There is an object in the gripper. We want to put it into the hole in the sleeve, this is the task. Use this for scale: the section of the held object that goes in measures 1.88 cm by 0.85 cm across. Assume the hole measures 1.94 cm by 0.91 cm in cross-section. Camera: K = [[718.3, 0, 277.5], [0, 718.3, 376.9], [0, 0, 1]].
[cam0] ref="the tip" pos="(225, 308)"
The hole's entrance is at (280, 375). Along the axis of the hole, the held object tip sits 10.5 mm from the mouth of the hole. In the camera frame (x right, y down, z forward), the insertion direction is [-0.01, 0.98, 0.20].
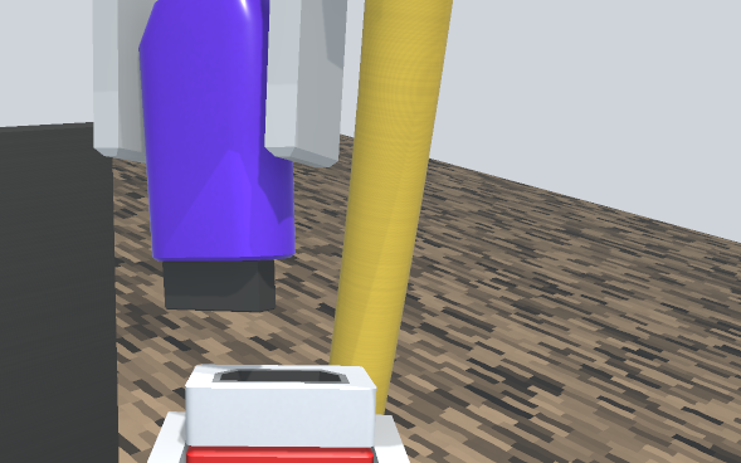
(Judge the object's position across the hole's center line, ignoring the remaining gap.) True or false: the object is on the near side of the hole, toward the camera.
False
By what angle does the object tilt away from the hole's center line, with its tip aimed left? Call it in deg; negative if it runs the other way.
-3
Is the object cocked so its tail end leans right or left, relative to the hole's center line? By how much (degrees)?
left, 3 degrees
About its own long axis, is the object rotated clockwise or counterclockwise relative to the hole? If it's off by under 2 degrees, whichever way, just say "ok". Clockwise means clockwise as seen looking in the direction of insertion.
clockwise
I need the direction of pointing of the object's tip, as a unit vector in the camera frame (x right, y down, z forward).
[0.03, 0.98, 0.20]
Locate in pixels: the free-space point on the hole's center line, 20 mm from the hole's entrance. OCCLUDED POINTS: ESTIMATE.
(281, 252)
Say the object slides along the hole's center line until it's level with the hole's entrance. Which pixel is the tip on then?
(225, 369)
